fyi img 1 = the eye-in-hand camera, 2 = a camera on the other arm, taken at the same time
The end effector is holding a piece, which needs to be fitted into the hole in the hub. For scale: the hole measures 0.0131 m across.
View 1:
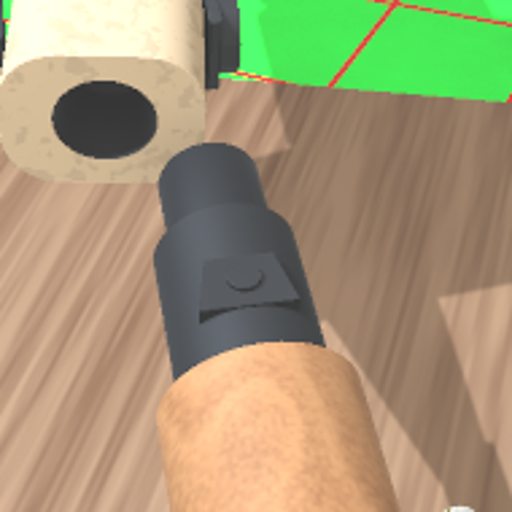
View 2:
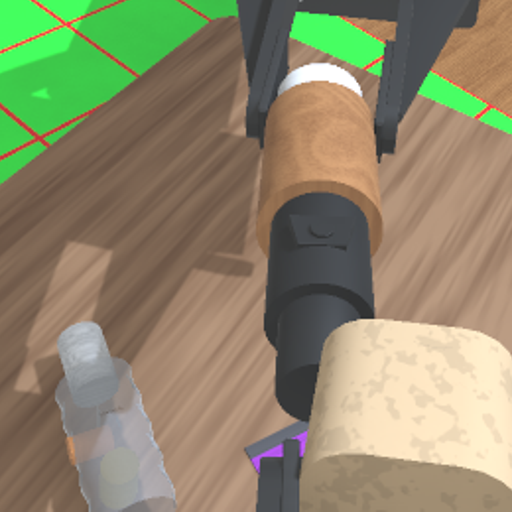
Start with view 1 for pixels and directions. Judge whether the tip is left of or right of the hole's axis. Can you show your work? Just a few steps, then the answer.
Tip at (207, 177), hole at (104, 121)
Gap along the axis ≈ 1.9 mm
Pushed straight in, it lands at (206, 167)
Its miss has a component of 102.8 px right
Scale that way ≈ 7.98 px/mm
Offset = 102.8 / 7.98 = 12.9 mm
Answer: Right
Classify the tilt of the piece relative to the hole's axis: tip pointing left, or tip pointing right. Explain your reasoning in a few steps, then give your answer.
Tip at (207, 177)
30 mm back along its center line: (251, 370)
If it were straight, that would be at (212, 370)
The difference has a component of 39.7 px right
At about 9.18 px/mm, that's 39.7 / 9.18 = 4.3 mm
Its rear end leans asin(4.3 / 30) = 8° that way, so its tip points left
Answer: Left
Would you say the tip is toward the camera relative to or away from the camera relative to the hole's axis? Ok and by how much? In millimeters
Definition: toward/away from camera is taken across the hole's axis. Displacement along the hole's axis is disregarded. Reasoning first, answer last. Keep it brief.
View 1: tip at (207, 177), hole at (104, 121)
View 2: tip at (319, 394), hole at (413, 378)
Let g be the gap along the axis, d the offset away from view 1's camera, and s the offset to the right in view 1
s ≈ 12.9 mm
In view 1 it looks 6.2 mm out along the axis: 0.67 g + 0.74 d - 0.05 s = 6.2
In view 2 it looks -3.5 mm out along the axis: 0.76 g - 0.65 d = -3.5
Solving: g = 1.9 mm, d = 7.6 mm
Answer: 7.6 mm away
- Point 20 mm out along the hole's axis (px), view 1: (97, 240)
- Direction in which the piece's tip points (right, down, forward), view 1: [-0.15, -0.68, 0.72]
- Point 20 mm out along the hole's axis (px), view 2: (421, 272)
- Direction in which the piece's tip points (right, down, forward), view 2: [0.00, 0.47, -0.88]
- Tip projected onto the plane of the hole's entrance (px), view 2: (317, 405)
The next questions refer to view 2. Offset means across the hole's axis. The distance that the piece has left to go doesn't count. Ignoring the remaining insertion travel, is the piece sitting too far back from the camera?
Yes.
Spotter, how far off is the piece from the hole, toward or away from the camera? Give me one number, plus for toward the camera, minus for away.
-8.3 mm
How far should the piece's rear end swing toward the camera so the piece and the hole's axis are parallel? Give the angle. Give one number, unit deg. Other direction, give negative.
1
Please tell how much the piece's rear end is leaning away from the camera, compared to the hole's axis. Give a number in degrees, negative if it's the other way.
1
